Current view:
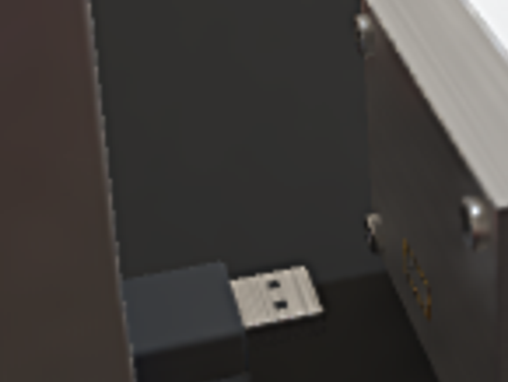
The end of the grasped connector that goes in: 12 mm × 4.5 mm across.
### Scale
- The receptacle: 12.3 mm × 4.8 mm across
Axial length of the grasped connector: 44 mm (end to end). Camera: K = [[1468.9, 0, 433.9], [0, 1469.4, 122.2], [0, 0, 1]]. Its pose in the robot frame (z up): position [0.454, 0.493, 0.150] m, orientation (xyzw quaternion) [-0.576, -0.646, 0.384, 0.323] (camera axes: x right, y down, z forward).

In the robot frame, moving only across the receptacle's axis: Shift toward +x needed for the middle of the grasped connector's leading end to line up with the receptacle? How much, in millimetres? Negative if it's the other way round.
0
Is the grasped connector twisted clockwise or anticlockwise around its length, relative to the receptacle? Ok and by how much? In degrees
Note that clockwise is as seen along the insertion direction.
0 deg
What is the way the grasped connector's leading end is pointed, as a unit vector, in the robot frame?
[-0.41, 0.91, 0.00]
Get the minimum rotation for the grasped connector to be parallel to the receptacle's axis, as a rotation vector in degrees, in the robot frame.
[0, 0, 0]
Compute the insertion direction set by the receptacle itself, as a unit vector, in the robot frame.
[-0.41, 0.91, 0.00]
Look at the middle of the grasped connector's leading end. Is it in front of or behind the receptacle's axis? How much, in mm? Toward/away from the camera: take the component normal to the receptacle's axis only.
Can't tell exactly from this view: somewhere between 7 mm in front and 4 mm behind. A closer look or another angle would help.
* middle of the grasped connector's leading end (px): (315, 299)
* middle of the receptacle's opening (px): (416, 279)
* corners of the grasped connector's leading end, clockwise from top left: (305, 265), (323, 310), (325, 334), (307, 289)
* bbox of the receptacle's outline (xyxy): [405, 244, 428, 315]
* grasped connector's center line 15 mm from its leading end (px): (216, 319)
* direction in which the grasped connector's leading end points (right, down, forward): [0.96, -0.17, 0.24]
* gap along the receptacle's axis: 16 mm
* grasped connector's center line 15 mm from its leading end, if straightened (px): (216, 318)
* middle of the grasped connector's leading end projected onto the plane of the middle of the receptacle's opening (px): (416, 279)
